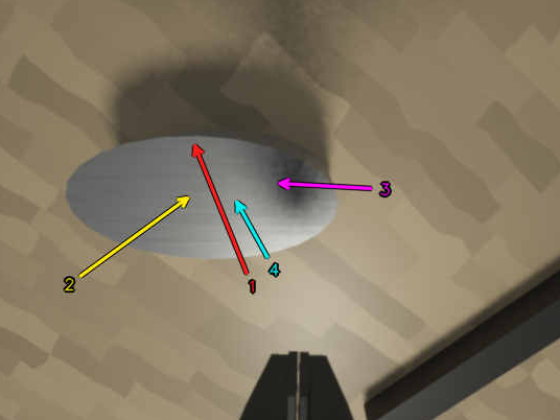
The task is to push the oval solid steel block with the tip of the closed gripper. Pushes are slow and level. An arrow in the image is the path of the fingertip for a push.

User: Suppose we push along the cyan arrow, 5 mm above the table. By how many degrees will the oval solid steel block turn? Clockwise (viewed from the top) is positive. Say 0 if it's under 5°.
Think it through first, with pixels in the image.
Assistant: The push goes from (267, 256) to (237, 202).
In the image, it goes mostly up.
The center of mass is at (216, 187). Projected to the push's height, it's at (225, 179).
The push's line passes through the center of mass.
Pushing up, through the center of mass, slides it with almost no turn.
Answer: 0
